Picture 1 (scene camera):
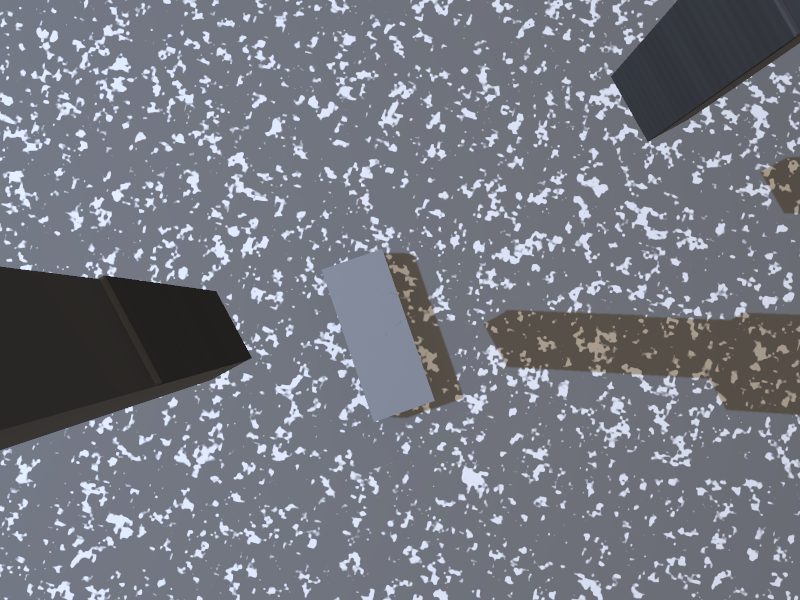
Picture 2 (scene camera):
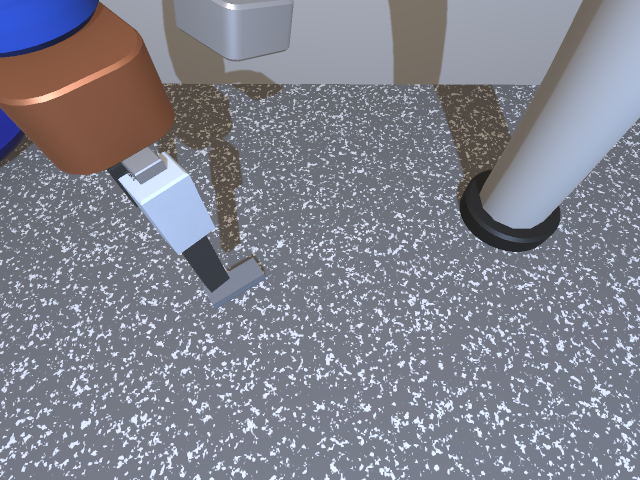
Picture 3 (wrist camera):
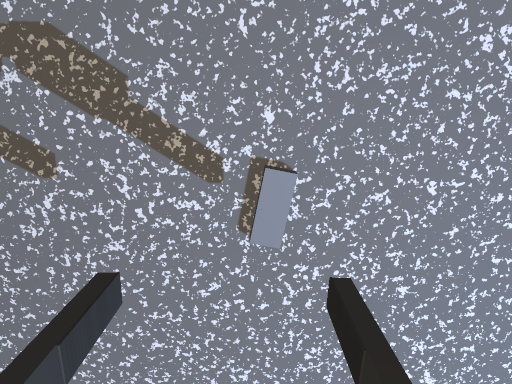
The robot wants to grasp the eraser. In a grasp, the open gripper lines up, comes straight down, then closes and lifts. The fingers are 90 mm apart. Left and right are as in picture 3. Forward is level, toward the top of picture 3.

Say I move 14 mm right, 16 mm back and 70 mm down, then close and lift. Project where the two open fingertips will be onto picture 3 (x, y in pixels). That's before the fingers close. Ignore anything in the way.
[189, 249] and [322, 252]

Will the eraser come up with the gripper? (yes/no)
no

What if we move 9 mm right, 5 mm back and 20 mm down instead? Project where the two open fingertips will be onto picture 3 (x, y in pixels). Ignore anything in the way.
[156, 273] and [335, 277]
